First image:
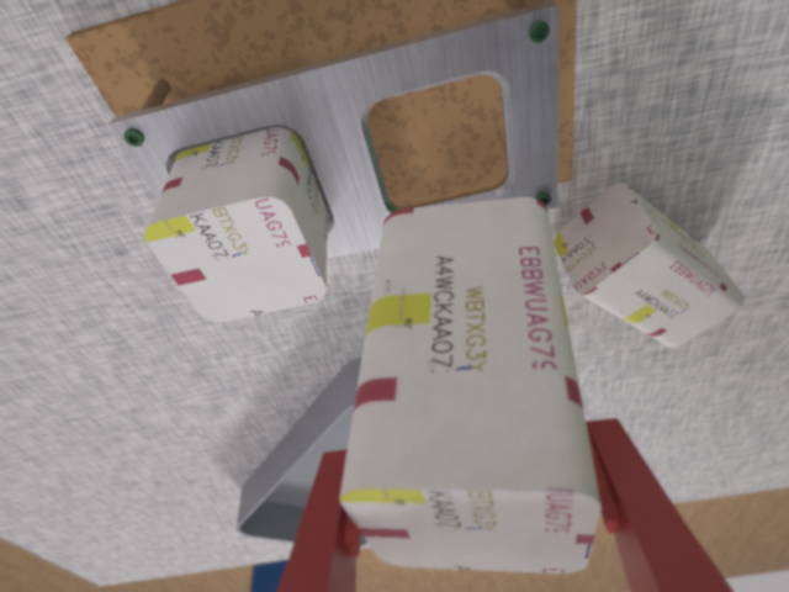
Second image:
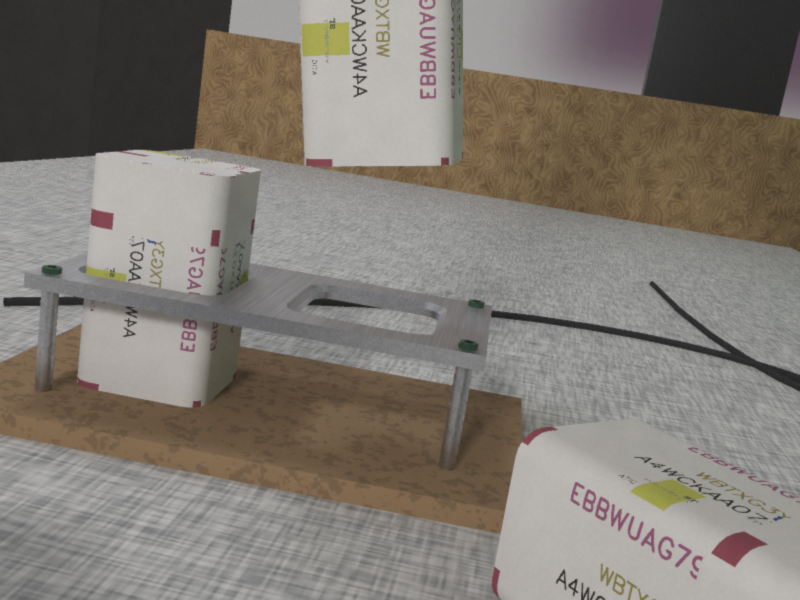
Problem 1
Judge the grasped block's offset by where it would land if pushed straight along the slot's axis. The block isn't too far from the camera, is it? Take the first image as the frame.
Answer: Yes, it is.
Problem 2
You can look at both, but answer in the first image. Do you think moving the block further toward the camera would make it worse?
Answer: No
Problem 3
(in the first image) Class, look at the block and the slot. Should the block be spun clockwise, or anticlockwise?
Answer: anticlockwise
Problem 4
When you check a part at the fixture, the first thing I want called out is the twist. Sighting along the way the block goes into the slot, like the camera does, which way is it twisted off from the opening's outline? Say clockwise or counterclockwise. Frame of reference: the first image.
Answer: clockwise
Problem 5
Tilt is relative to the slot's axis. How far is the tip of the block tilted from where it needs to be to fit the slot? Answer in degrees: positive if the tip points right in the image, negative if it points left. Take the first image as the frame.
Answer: +10°
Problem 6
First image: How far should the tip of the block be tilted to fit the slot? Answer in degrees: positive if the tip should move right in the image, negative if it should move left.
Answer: -10°
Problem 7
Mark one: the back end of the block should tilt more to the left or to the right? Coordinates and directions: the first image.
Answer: right
